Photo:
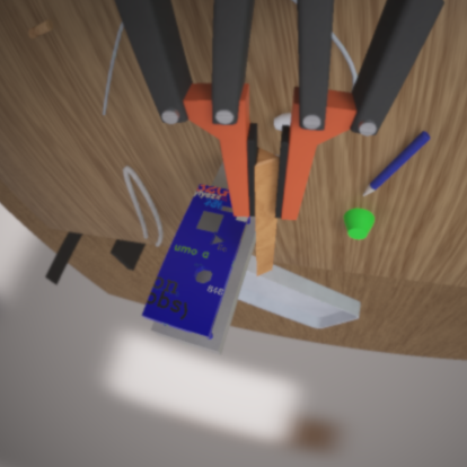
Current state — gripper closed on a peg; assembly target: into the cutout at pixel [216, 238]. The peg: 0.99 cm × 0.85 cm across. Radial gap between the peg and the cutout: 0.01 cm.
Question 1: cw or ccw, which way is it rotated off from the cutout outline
ccw

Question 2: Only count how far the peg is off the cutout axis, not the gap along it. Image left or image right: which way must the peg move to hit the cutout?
Image left

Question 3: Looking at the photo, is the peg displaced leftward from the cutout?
No

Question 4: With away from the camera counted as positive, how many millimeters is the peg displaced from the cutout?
-28 mm

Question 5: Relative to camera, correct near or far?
Far
